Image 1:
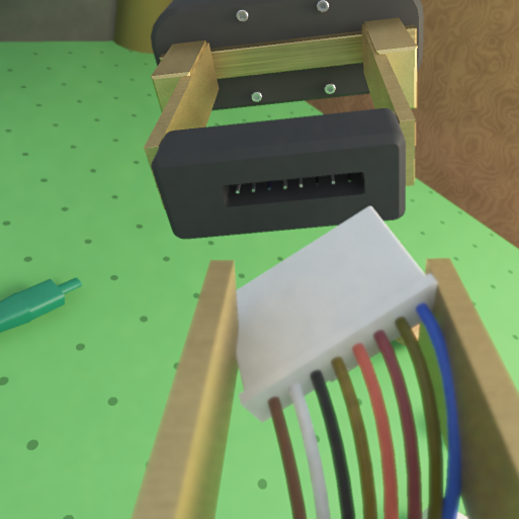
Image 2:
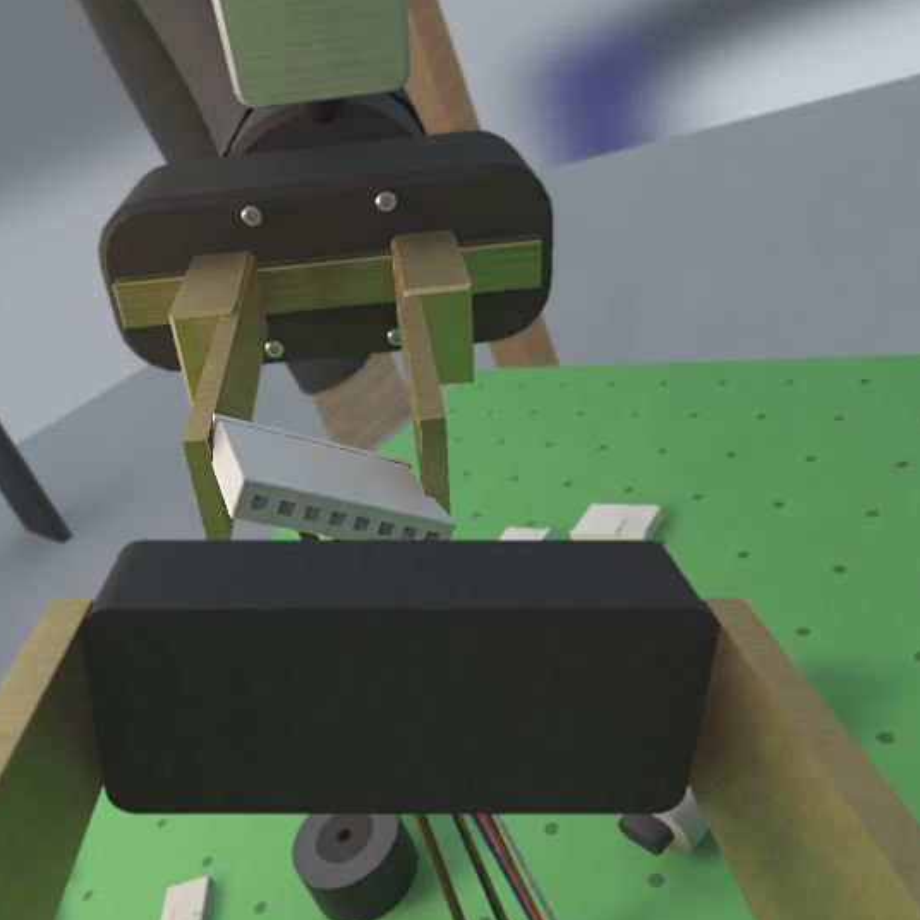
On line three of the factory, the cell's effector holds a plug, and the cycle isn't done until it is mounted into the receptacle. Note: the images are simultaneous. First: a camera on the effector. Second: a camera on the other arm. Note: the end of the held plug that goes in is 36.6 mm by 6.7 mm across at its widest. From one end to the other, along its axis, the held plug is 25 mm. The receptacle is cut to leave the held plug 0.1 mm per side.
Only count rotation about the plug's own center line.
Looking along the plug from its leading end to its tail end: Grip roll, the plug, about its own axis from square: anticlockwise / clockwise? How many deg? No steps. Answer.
27 degrees clockwise
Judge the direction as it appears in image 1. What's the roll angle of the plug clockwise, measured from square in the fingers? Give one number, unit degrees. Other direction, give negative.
-27
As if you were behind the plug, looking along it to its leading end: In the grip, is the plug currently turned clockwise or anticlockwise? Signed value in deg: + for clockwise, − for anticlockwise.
-27
